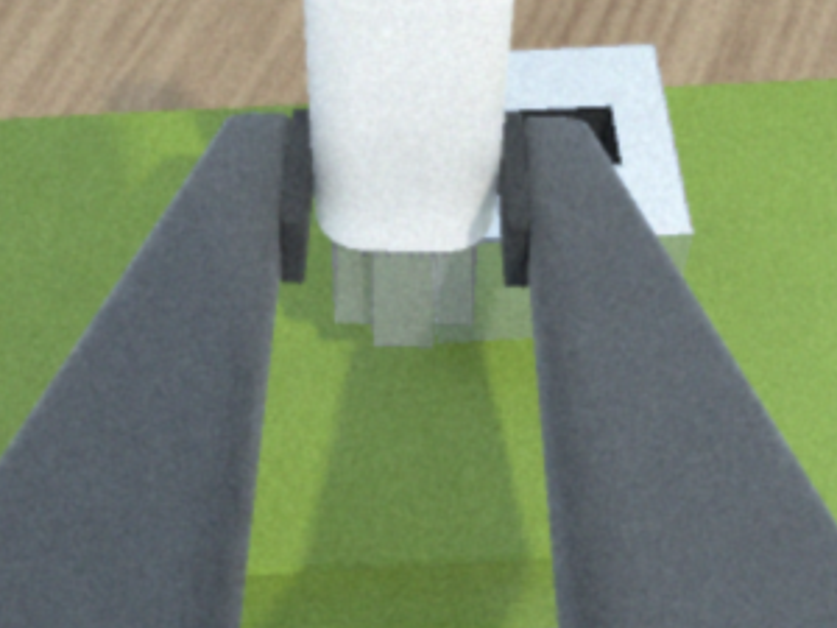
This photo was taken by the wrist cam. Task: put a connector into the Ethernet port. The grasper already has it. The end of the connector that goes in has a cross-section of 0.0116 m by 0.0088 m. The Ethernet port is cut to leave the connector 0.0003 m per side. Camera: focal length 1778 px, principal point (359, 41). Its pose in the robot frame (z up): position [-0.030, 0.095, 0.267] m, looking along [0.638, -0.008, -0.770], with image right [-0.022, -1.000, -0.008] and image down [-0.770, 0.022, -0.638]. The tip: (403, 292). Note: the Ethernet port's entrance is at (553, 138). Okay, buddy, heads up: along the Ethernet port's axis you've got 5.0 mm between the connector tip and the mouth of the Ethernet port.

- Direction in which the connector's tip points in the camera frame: [0.01, 0.65, 0.76]
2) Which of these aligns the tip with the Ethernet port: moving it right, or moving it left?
Right
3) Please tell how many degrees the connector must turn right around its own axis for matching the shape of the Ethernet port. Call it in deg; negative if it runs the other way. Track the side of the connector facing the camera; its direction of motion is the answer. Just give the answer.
5
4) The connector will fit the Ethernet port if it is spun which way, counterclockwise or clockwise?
counterclockwise
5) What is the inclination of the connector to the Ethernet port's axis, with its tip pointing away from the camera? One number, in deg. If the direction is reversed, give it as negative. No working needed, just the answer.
-1
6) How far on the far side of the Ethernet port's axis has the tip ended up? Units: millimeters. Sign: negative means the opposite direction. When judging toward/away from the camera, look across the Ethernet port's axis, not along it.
-21.5
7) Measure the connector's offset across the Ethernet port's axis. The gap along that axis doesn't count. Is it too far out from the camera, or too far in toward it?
Too far in toward the camera, 21.5 mm.
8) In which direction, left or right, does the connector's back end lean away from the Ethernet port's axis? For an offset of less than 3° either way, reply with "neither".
neither
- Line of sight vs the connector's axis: 33°
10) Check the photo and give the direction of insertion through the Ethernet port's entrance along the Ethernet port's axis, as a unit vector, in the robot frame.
[0.00, 0.00, -1.00]
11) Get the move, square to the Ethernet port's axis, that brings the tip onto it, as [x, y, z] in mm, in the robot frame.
[19.7, -15.1, 0.0]
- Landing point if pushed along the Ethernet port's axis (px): (403, 322)
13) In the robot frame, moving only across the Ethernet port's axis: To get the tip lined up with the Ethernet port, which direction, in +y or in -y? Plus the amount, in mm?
-y, 15.1 mm
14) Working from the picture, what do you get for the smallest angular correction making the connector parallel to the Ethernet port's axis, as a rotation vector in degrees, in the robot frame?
[0, -1, 0]
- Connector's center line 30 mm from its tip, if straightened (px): (408, 74)
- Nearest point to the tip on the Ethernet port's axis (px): (557, 106)
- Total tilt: 1°
